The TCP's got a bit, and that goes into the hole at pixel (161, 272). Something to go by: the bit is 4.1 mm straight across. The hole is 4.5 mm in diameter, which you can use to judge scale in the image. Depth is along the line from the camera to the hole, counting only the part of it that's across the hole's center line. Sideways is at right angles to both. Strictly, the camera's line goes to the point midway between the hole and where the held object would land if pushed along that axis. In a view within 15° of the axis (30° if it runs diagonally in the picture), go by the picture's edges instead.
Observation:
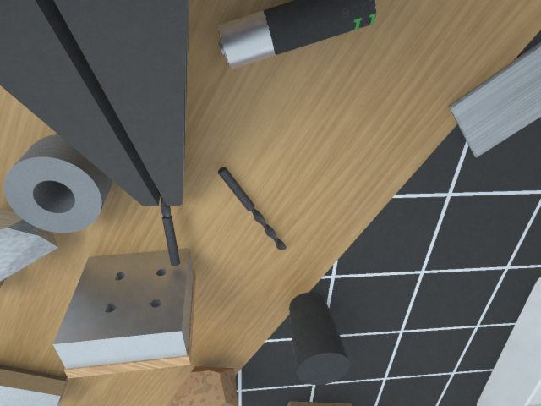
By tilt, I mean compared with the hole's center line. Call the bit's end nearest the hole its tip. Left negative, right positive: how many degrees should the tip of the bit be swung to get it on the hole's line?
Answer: 2°
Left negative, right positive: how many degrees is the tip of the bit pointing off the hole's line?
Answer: -2°
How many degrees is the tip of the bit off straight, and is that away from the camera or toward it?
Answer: 10°, toward the camera
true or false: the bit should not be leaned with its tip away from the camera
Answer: false
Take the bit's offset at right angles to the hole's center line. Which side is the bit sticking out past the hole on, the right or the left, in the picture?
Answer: right
